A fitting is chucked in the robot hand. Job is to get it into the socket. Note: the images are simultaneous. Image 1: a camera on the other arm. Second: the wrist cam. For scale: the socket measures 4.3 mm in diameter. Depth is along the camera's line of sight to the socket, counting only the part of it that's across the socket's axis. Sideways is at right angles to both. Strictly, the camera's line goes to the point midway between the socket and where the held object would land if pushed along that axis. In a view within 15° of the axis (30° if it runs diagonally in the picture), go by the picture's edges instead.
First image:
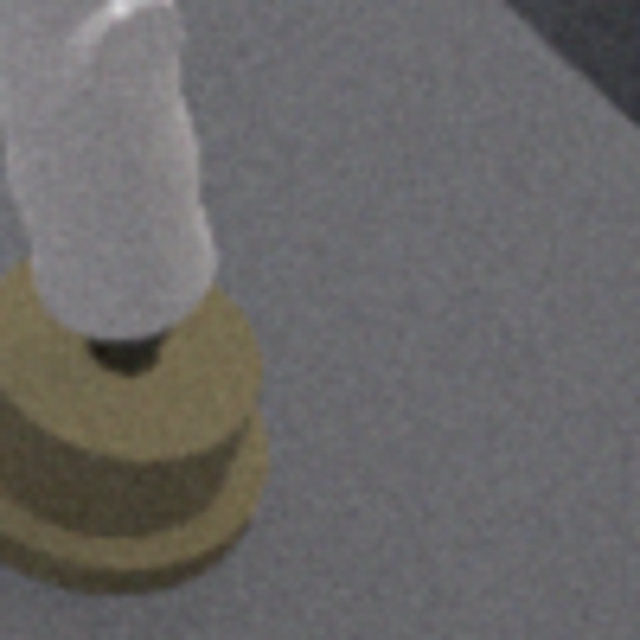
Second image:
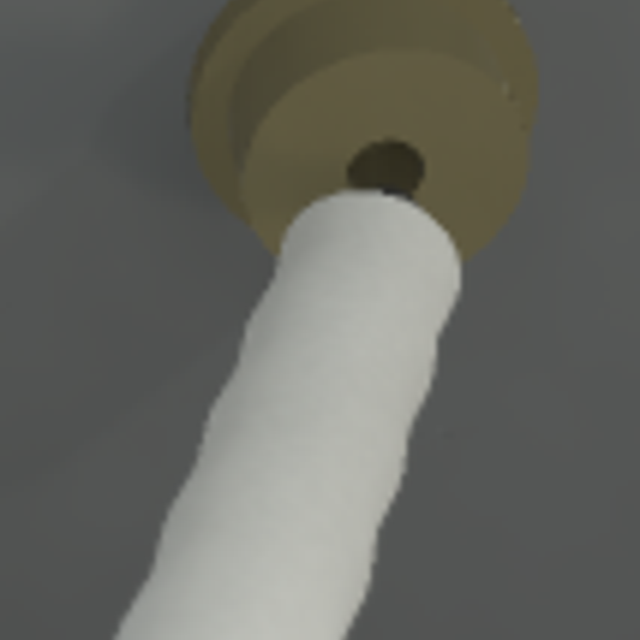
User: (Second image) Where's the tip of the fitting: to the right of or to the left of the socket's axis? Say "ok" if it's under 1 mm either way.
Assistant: ok
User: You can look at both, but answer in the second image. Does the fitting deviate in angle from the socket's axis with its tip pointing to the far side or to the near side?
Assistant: Far side
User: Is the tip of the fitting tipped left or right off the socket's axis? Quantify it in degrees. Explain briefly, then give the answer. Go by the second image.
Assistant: Tip at (388, 215)
30 mm back along its center line: (271, 537)
If it were straight, that would be at (505, 568)
The difference has a component of 211.6 px left
At about 22.37 px/mm, that's 211.6 / 22.37 = 9.5 mm
Its tail end leans asin(9.5 / 30) = 18° that way, so its tip points right
So: Right, 18 degrees
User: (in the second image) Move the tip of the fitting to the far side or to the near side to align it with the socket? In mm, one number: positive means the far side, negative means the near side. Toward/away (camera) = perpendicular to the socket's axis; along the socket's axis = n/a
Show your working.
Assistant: The second image: tip at (388, 215), socket at (385, 173)
The first image: tip at (137, 328), socket at (122, 346)
Let g be the gap along the axis, d the offset away from the second image's camera, and s the offset to the right in the second image
s ≈ -0.5 mm
In the second image it looks 2.2 mm out along the axis: 0.55 g + 0.83 d = 2.2
In the first image it looks 1.1 mm out along the axis: 0.68 g - 0.4 d + 0.61 s = 1.1
Solving: g = 2.6 mm, d = 0.9 mm
So: -0.9
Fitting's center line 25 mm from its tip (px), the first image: (72, 23)
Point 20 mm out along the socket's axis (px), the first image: (203, 83)
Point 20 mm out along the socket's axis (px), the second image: (456, 385)
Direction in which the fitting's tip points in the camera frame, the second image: [0.35, -0.52, 0.78]
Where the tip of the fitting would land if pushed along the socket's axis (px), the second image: (380, 189)
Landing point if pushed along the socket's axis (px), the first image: (127, 361)
